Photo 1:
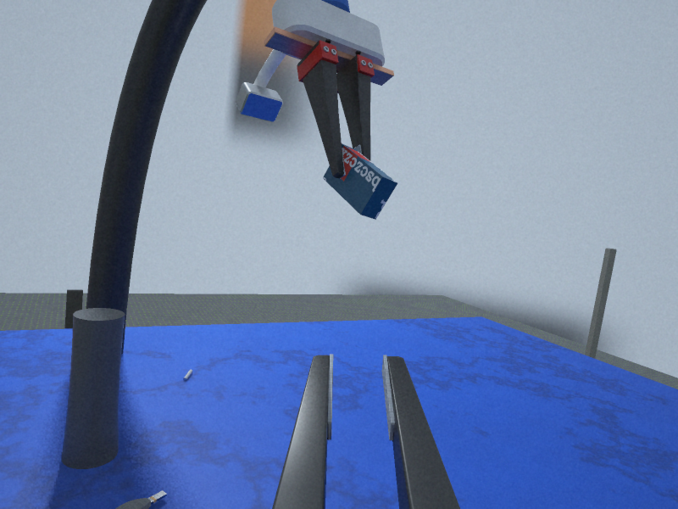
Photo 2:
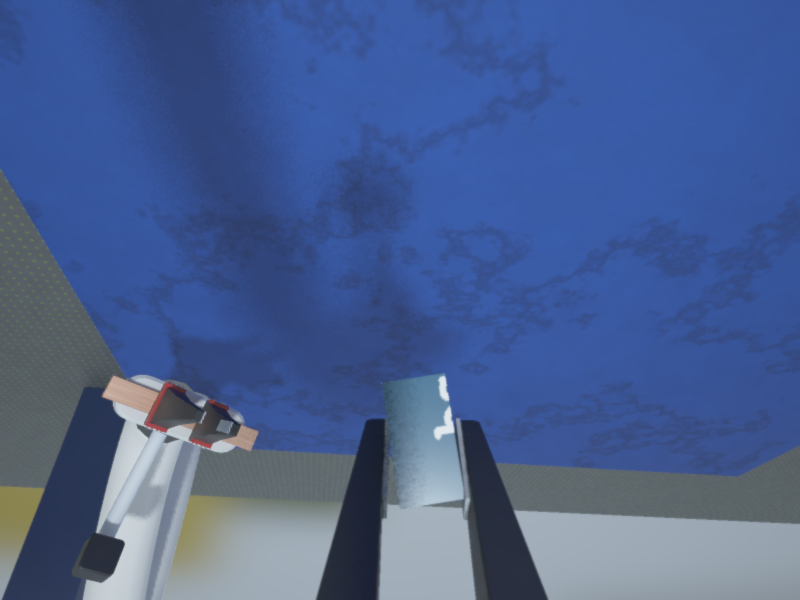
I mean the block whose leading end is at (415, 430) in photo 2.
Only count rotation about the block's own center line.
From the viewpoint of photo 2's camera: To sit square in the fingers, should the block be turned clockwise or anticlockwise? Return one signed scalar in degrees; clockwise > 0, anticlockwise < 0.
9
